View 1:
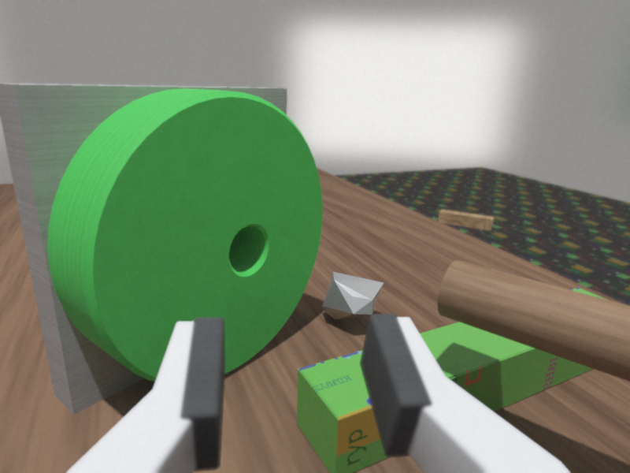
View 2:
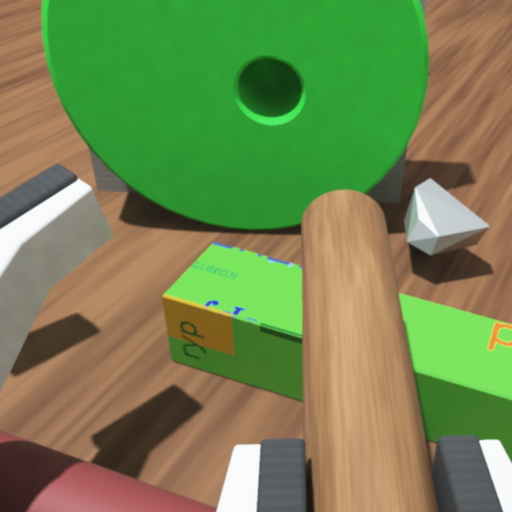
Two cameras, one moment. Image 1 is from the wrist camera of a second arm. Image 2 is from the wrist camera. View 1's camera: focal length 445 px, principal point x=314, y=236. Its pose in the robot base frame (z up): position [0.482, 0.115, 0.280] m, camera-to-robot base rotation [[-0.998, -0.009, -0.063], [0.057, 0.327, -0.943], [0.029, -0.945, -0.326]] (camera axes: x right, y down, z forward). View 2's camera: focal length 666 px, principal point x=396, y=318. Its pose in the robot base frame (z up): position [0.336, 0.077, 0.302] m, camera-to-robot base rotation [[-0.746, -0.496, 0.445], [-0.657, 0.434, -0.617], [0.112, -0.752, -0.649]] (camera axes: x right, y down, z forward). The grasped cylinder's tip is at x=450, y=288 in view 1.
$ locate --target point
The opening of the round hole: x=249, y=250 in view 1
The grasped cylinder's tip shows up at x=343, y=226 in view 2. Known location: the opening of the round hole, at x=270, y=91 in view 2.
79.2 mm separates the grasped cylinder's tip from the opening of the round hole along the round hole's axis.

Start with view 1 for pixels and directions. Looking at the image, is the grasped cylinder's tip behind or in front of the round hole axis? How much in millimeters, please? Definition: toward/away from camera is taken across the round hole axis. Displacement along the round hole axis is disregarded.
behind, 17 mm
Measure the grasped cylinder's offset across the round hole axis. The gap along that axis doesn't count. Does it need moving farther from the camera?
No.
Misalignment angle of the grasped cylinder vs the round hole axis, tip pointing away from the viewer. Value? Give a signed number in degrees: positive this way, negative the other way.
0.0
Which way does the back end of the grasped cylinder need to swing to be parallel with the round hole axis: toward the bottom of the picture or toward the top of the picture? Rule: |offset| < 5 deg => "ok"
ok
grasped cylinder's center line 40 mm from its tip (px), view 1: x=581, y=328
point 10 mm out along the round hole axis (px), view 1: x=266, y=256
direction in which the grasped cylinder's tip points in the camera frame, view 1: [-0.78, -0.23, 0.59]
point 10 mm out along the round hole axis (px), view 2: x=269, y=104
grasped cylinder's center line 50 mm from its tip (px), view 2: x=358, y=381
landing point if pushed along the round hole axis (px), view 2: x=330, y=90
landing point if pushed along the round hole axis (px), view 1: x=281, y=236
